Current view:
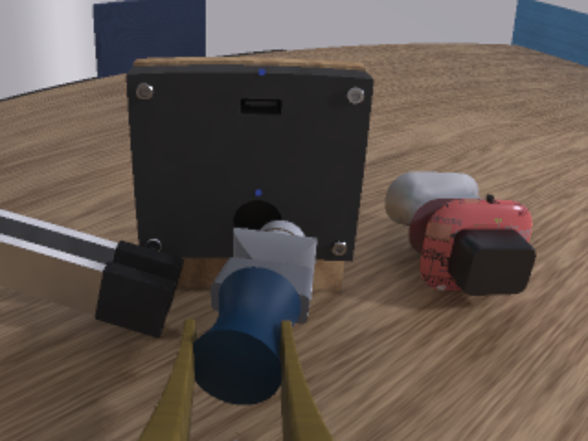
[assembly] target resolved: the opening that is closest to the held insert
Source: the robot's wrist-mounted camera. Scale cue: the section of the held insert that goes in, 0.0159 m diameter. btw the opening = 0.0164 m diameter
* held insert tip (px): [282, 241]
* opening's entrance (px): [257, 222]
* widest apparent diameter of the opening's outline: 49 px
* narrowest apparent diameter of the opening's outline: 43 px
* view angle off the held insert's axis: 29°
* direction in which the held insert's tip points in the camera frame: [0.24, -0.62, 0.75]
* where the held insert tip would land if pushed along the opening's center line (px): [280, 228]
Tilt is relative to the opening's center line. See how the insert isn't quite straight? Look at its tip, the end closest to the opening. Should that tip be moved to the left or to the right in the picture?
Left
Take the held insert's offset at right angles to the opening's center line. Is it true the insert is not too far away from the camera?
No
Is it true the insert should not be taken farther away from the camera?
Yes
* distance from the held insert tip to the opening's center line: 0.0081 m
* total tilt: 13°
